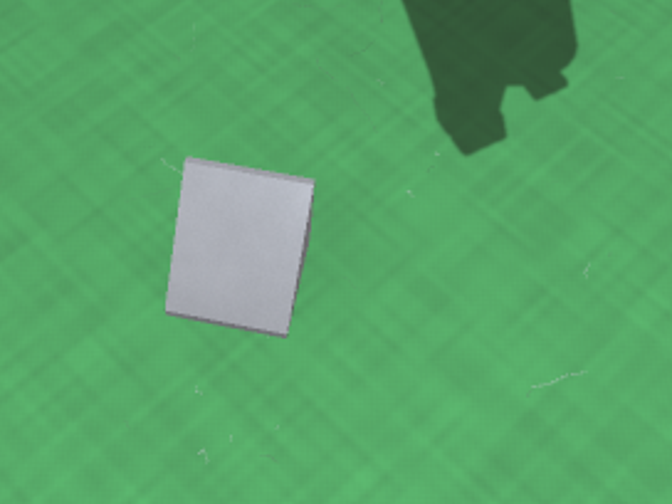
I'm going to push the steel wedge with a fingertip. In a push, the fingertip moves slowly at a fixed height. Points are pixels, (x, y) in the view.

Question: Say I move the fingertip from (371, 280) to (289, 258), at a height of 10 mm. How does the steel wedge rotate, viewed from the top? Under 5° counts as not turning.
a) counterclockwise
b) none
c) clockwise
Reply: b
